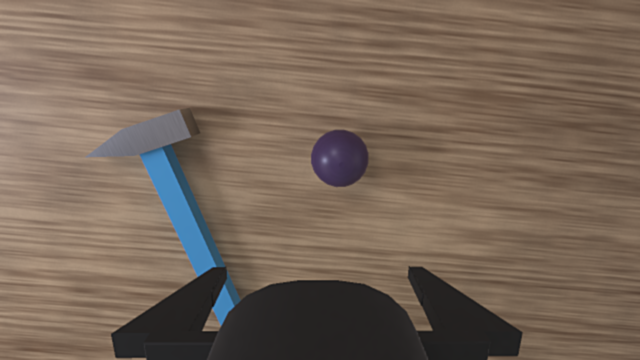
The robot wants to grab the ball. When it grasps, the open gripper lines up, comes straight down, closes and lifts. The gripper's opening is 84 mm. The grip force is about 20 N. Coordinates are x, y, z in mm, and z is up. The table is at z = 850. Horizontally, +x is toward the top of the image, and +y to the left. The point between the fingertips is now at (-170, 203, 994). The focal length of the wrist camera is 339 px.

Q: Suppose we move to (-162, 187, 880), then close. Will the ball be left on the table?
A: Yes

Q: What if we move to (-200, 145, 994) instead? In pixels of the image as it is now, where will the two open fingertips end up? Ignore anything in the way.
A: (350, 326) and (521, 326)

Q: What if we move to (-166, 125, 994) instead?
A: (395, 264) and (576, 263)
